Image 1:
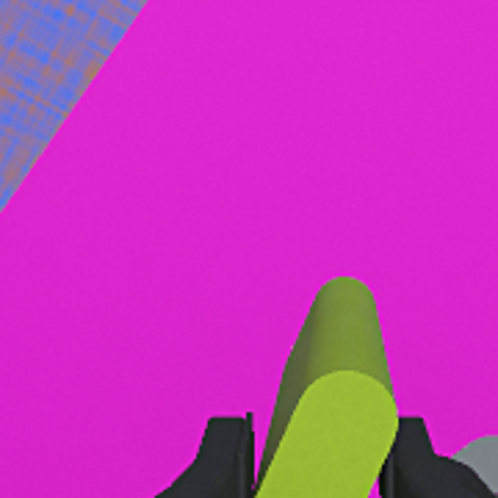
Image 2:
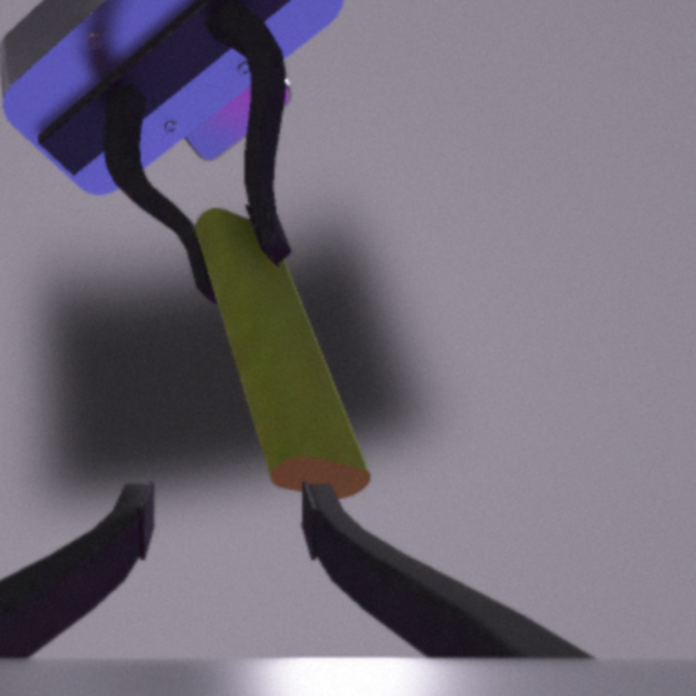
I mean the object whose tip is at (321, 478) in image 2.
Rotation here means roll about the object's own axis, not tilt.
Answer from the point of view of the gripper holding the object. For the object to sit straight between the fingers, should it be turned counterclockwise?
Yes
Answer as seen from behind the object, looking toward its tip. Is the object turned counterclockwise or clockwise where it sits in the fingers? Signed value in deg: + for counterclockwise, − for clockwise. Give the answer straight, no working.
-24
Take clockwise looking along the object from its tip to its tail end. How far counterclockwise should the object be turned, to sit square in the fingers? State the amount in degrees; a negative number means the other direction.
-24
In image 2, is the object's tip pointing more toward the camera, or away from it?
Toward
